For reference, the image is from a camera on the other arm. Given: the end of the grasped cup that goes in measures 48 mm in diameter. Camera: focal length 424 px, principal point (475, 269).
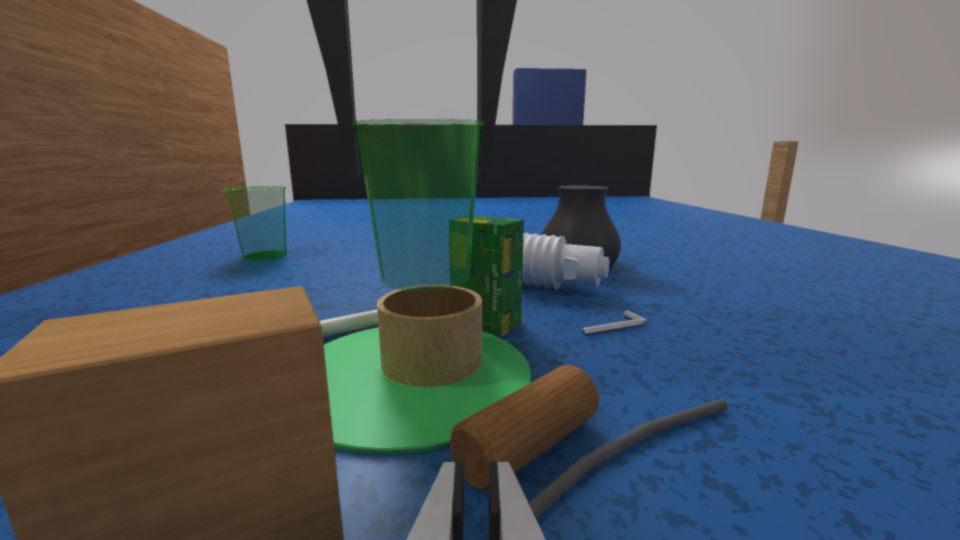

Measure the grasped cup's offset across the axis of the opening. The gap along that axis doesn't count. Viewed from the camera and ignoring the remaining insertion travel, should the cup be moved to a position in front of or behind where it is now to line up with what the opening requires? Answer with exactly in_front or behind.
in_front
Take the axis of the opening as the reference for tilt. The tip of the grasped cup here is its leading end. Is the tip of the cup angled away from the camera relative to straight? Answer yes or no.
yes
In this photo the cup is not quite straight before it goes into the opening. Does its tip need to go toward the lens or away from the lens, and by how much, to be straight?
Toward the lens, 2.0°
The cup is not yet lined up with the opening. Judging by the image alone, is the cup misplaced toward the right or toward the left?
Toward the left
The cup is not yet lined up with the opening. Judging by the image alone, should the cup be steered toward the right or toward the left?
Toward the right
